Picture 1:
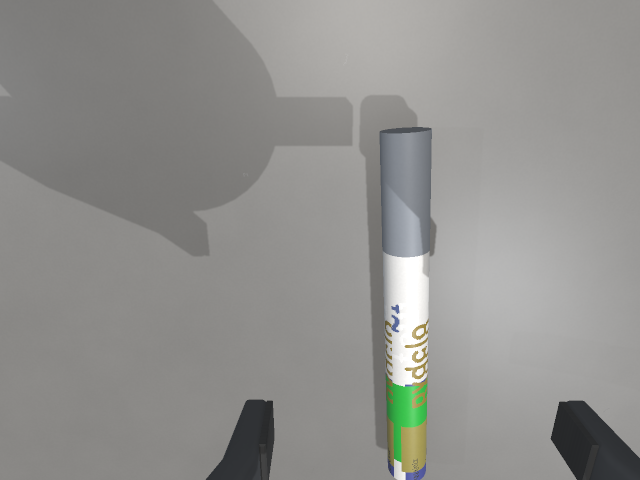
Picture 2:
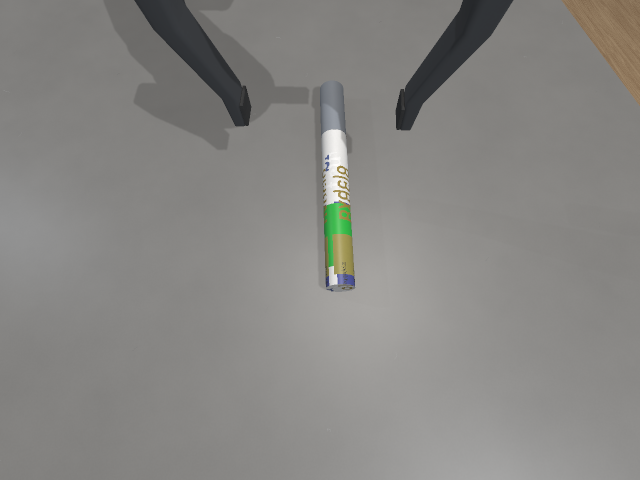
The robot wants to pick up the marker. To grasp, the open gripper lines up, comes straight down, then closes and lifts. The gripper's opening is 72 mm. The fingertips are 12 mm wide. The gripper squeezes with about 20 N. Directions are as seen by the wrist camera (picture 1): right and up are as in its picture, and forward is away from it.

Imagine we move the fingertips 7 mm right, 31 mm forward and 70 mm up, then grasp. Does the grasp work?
Yes.

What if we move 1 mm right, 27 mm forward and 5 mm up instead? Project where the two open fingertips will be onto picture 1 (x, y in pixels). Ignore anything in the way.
[285, 366] and [509, 366]

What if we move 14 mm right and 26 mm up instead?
[326, 317] and [606, 318]

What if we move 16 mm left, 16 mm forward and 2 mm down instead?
[224, 401] and [467, 401]
